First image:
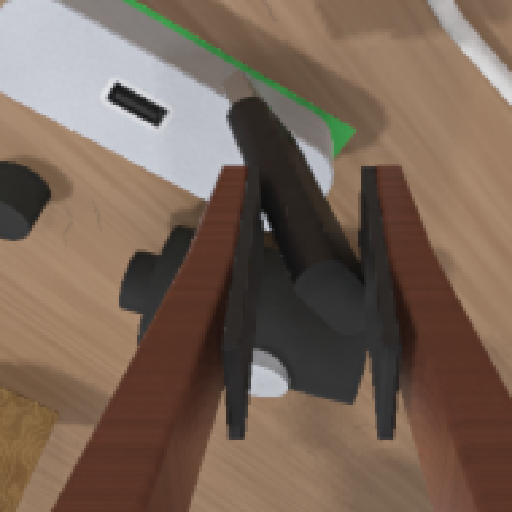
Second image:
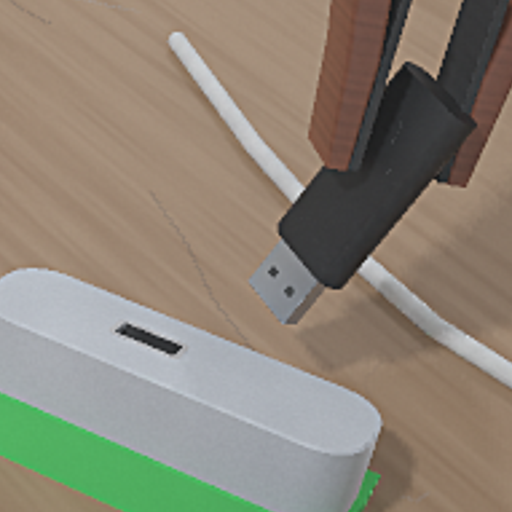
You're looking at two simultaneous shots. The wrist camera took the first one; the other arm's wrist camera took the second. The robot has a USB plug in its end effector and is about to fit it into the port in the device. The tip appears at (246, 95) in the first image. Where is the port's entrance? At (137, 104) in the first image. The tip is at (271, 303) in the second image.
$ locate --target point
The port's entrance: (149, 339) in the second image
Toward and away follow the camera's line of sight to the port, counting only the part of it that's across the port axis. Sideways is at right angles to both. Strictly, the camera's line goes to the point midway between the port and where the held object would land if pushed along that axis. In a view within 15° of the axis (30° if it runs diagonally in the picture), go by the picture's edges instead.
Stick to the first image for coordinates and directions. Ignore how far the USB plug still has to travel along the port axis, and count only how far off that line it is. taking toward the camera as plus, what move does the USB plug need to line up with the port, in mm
-14.2 mm
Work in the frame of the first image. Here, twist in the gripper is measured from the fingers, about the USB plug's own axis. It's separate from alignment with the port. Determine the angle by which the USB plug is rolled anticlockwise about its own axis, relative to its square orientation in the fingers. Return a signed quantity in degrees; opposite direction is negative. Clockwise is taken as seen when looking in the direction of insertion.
29.7
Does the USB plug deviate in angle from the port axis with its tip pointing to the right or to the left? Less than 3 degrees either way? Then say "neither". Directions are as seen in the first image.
Left
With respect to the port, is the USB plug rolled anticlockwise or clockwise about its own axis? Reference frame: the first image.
Clockwise
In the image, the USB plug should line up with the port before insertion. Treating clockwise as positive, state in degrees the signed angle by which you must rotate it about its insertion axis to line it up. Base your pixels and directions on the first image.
-25.6°
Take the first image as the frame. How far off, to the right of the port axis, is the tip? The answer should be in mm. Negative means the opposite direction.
19.8
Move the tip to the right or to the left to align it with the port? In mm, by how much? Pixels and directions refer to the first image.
Left, 19.8 mm
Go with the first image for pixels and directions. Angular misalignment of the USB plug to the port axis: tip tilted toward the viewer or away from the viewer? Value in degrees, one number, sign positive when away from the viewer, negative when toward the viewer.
-0.3
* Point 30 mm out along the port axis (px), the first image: (96, 186)
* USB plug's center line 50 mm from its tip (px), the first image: (336, 290)
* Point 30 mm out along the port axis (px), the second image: (185, 195)
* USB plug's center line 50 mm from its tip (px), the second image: (434, 100)
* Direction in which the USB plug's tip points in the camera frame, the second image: [-0.51, 0.71, 0.49]
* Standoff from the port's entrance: 7.5 mm
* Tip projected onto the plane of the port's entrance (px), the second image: (261, 336)
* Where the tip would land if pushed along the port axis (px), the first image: (249, 78)
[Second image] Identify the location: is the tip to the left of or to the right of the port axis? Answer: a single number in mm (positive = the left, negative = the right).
-20.5
